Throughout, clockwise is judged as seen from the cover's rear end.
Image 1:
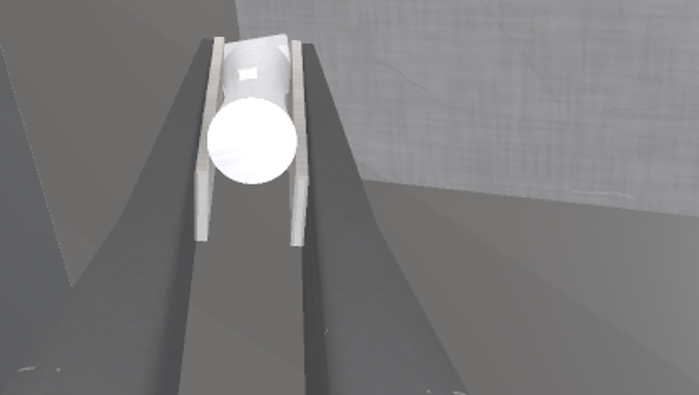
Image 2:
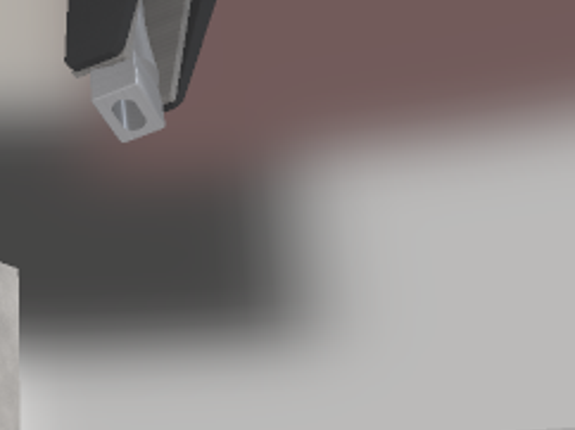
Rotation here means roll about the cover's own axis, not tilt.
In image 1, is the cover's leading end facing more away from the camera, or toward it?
Away

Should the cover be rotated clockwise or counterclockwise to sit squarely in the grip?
Clockwise

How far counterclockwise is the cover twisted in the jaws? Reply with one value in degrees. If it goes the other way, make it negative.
+12
